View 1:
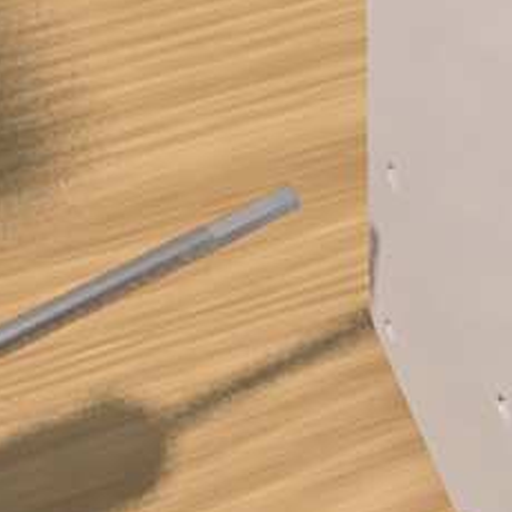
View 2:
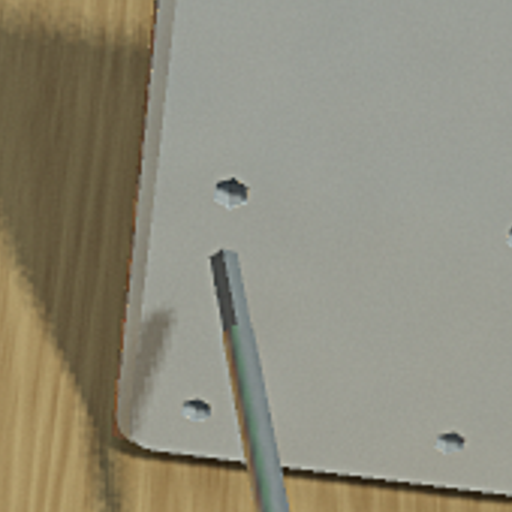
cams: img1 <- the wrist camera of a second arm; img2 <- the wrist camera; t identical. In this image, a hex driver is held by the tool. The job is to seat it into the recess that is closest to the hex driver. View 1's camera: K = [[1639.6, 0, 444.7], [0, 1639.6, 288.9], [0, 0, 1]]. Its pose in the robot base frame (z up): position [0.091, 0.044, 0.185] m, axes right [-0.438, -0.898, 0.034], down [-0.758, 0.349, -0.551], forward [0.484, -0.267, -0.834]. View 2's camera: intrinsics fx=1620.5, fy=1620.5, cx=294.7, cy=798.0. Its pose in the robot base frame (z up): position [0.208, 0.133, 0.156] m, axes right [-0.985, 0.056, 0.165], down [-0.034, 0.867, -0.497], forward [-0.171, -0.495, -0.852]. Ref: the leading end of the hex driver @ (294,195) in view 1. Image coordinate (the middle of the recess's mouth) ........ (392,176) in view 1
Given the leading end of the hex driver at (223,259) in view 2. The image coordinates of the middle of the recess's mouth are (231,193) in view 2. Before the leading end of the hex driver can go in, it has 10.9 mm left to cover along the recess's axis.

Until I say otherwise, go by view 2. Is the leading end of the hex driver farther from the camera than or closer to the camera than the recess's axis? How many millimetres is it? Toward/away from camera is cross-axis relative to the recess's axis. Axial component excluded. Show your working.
View 2: tip at (223,259), recess at (231,193)
View 1: tip at (294,195), recess at (392,176)
Let g be the gap along the axis, d the offset away from view 2's camera, and s the offset to the right in view 2
s ≈ -0.4 mm
In view 2 it looks 6.1 mm out along the axis: 0.63 g + 0.77 d = 6.1
In view 1 it looks 10.5 mm out along the axis: 0.98 g + 0.17 d - 0.14 s = 10.5
Solving: g = 10.8 mm, d = -0.9 mm
Answer: 0.9 mm closer
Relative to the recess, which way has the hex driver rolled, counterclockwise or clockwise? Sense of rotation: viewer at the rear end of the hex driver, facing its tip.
Counterclockwise
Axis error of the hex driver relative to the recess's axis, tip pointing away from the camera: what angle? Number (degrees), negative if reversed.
-3
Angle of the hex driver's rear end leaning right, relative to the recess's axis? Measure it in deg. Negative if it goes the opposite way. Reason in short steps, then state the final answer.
Tip at (223,259)
20 mm back along its center line: (254,417)
If it were straight, that would be at (215,410)
The difference has a component of 39.0 px right
At about 10.85 px/mm, that's 39.0 / 10.85 = 3.6 mm
Its rear end leans asin(3.6 / 20) = 10° that way, so its tip points left
Answer: 10
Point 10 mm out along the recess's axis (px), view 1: (304,202)
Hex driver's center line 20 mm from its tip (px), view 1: (124,280)
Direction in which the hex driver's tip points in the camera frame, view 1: [0.84, -0.45, 0.29]
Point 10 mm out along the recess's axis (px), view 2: (227,261)
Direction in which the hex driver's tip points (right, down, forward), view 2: [-0.16, -0.88, 0.44]
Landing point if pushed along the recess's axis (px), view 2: (227,184)
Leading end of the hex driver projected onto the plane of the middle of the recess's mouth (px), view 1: (390,166)
